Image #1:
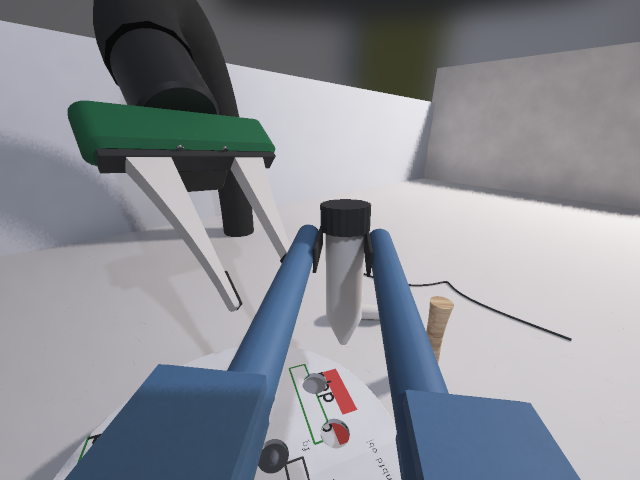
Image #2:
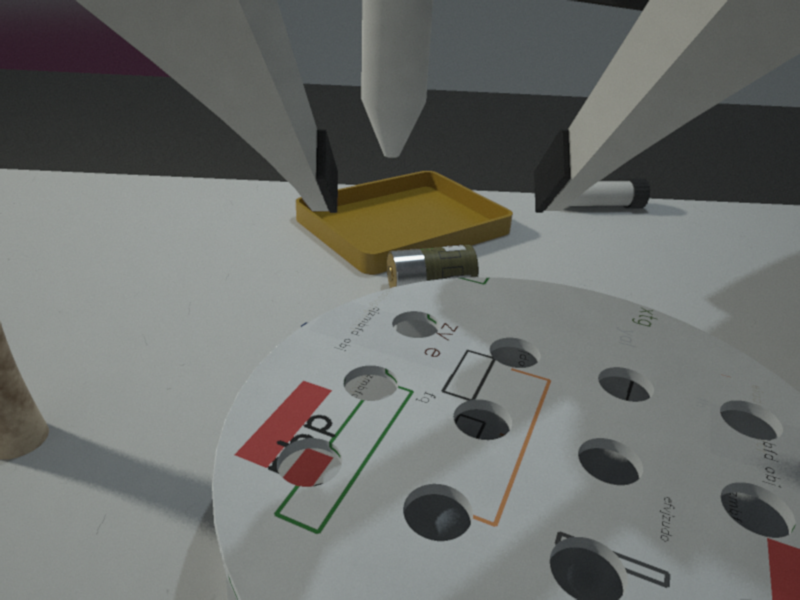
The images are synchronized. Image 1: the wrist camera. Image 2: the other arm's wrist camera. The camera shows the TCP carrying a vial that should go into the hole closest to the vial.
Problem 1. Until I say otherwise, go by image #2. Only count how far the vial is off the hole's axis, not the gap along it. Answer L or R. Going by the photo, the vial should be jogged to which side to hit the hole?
L
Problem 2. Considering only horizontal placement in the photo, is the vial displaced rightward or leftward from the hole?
It's displaced rightward.
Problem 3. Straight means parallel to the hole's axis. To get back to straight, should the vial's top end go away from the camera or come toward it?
Away
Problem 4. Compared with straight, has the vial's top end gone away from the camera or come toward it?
Toward
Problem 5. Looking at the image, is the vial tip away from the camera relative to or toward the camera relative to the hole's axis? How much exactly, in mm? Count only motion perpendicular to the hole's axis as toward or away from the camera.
5 mm away
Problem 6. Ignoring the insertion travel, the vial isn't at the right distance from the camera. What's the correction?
Bring it closer to the camera.
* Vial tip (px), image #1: (343, 342)
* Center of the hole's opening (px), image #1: (335, 432)
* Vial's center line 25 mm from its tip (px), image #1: (343, 304)
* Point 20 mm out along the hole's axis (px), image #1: (336, 413)
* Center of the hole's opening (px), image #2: (370, 382)
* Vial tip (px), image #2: (391, 154)
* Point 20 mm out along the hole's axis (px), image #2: (371, 339)
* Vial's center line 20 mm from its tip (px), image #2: (394, 89)
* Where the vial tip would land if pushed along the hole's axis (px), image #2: (383, 374)
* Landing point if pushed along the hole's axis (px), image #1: (335, 442)
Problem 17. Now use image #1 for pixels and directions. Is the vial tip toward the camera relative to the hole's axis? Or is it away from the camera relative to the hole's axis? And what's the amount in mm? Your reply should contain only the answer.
7 mm toward
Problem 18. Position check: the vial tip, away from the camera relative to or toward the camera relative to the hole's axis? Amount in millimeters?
7 mm toward
